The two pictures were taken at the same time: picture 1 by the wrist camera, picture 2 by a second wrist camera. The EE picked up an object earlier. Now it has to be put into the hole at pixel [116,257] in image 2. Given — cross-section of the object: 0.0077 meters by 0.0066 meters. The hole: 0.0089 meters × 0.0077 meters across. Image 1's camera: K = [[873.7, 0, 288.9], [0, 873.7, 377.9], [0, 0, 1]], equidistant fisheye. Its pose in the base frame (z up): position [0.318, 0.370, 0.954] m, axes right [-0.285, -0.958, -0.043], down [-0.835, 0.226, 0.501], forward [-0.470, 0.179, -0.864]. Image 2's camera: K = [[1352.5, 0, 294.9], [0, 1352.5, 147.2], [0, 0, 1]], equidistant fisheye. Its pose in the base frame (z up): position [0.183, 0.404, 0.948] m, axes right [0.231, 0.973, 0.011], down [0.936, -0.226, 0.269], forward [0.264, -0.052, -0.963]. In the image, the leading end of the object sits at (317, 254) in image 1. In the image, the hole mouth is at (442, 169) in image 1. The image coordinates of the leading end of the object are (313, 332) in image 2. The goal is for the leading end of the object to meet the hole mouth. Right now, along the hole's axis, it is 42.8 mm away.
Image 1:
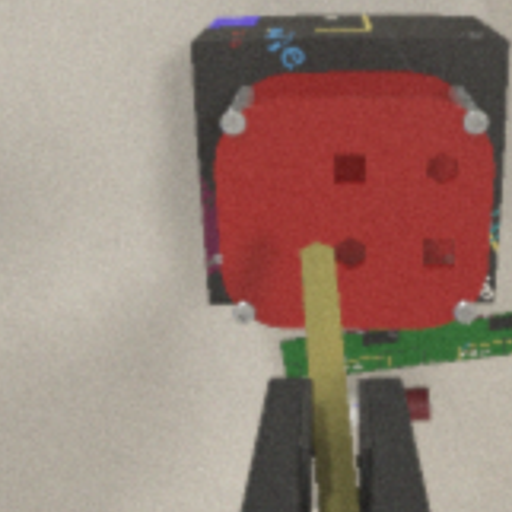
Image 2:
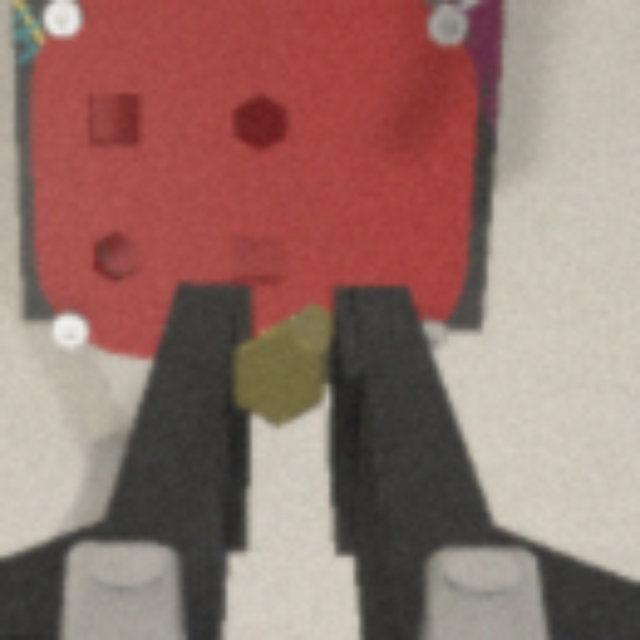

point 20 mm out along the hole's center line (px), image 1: (452, 193)
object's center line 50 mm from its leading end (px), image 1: (333, 454)
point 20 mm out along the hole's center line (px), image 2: (101, 303)
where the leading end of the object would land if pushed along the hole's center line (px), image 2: (307, 226)
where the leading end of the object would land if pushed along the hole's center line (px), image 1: (319, 191)
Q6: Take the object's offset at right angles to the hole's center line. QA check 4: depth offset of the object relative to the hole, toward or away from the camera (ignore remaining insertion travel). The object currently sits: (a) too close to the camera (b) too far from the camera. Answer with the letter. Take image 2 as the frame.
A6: a
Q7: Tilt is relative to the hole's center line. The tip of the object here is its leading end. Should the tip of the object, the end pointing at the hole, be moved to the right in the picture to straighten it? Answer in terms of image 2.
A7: No
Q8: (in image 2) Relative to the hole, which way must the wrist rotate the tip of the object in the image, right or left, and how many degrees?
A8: Left, 6 degrees
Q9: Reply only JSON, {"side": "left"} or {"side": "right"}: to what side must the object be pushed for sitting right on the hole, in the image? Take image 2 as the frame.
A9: {"side": "left"}
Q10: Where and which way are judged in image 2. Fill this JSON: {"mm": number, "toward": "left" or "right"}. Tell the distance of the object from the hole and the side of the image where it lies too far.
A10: {"mm": 29.9, "toward": "right"}
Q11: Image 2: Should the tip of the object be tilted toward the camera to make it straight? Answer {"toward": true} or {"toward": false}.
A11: {"toward": true}
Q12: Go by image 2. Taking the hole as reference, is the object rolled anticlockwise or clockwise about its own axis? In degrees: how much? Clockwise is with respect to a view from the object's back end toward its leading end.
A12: 0 degrees
